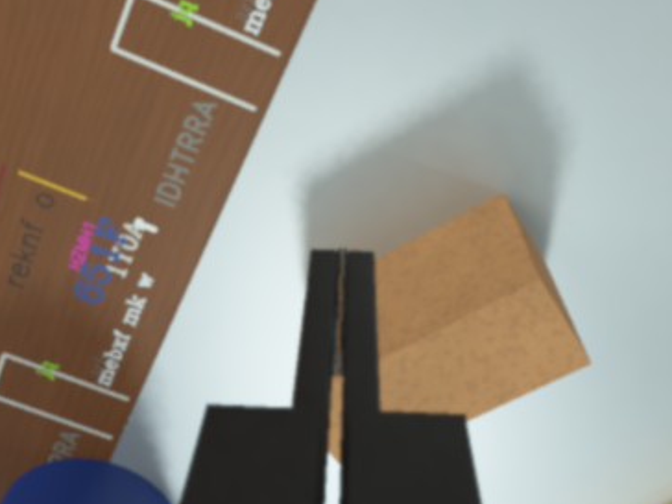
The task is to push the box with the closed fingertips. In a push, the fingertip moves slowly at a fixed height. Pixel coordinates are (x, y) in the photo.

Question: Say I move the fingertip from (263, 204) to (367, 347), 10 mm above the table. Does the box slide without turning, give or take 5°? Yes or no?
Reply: No
